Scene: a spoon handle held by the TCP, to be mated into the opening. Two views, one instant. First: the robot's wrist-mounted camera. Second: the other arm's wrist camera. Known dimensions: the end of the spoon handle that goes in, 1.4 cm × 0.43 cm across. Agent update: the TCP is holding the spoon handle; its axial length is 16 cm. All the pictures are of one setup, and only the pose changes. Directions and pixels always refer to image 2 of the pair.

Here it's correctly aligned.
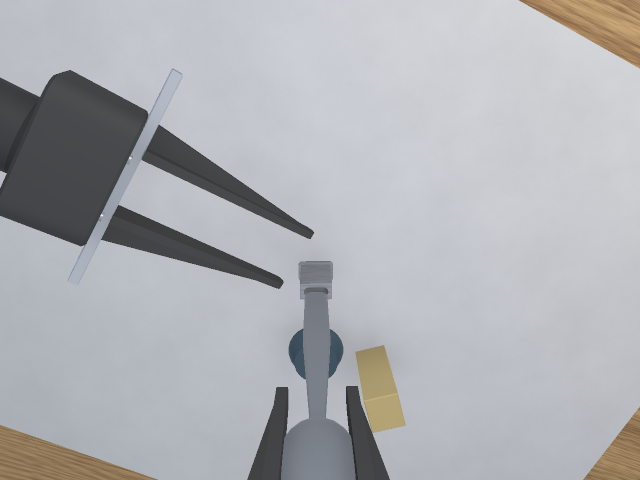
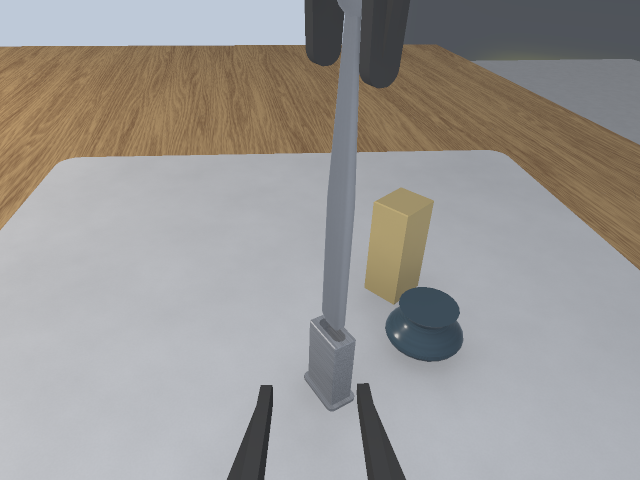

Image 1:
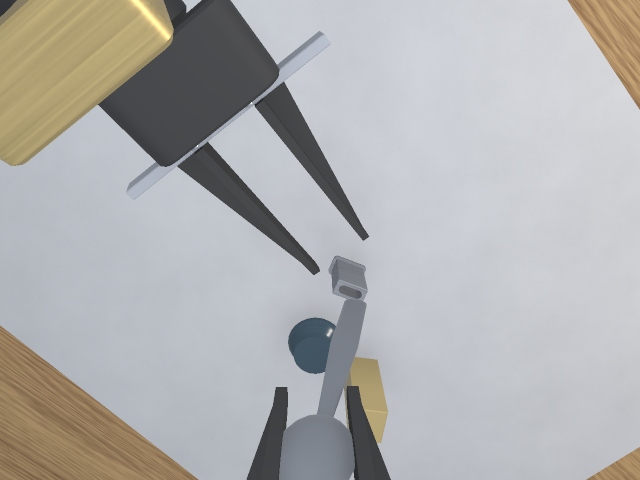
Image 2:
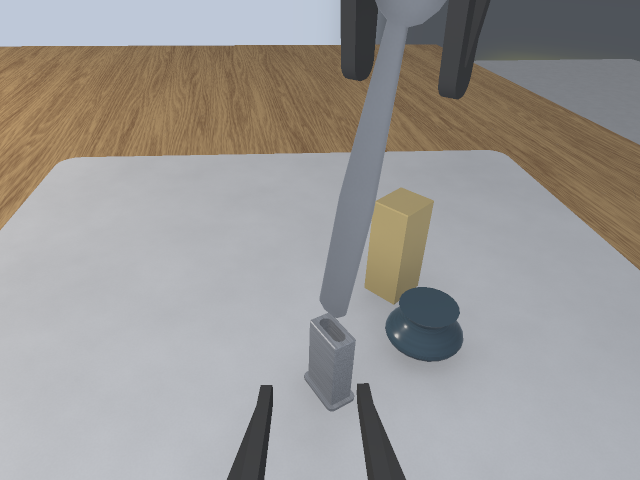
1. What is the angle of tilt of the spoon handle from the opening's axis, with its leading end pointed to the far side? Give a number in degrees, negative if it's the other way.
9

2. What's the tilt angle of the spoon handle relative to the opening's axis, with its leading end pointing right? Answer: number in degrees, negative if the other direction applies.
-6

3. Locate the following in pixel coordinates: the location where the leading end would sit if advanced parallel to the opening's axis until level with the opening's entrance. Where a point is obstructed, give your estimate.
(330, 321)
